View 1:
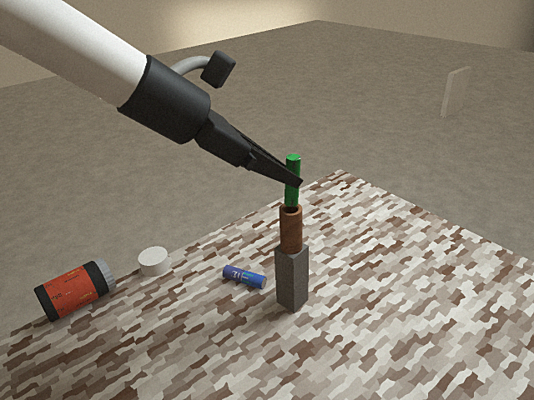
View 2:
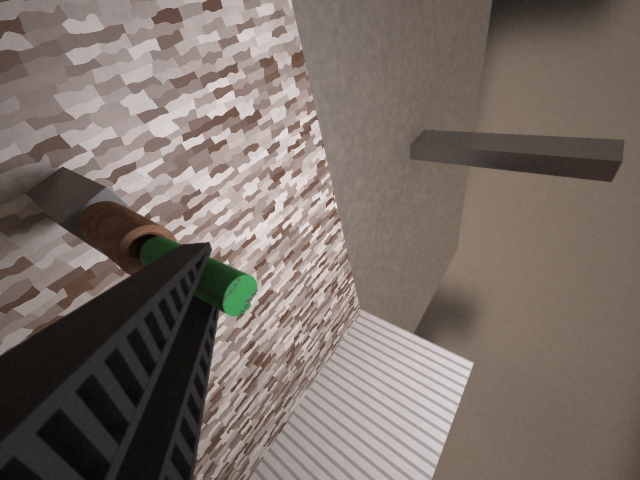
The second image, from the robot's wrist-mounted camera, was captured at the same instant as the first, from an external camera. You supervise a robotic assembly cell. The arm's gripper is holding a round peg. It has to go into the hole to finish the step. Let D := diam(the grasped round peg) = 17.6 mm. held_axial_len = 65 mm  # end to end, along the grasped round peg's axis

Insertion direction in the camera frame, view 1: [0.05, 0.83, 0.56]
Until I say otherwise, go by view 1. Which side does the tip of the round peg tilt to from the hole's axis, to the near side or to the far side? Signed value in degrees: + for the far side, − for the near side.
-2
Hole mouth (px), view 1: [290, 208]
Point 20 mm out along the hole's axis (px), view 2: [167, 263]
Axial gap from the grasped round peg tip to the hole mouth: 7.4 mm
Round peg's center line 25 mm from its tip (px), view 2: [185, 266]
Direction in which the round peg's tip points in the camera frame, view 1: [-0.01, 0.84, 0.54]
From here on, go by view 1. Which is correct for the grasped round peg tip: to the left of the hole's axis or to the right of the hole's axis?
Right
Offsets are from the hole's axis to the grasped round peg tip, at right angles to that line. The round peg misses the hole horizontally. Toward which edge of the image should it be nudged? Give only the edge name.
left
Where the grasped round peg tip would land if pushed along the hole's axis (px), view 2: [151, 248]
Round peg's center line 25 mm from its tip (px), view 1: [292, 186]
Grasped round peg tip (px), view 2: [157, 252]
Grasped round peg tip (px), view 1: [291, 203]
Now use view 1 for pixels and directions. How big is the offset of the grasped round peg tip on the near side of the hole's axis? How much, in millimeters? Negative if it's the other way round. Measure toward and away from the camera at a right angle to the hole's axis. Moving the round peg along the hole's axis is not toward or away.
-1.6
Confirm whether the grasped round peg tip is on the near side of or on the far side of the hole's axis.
Far side
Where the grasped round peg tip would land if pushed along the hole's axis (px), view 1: [291, 207]
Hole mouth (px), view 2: [149, 251]
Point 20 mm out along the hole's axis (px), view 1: [290, 195]
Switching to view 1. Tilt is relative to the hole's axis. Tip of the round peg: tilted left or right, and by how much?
Left by 3°
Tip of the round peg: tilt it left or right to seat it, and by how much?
Right by 3°
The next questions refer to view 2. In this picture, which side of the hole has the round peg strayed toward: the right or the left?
It has strayed toward the right.
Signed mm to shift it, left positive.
1.3 mm
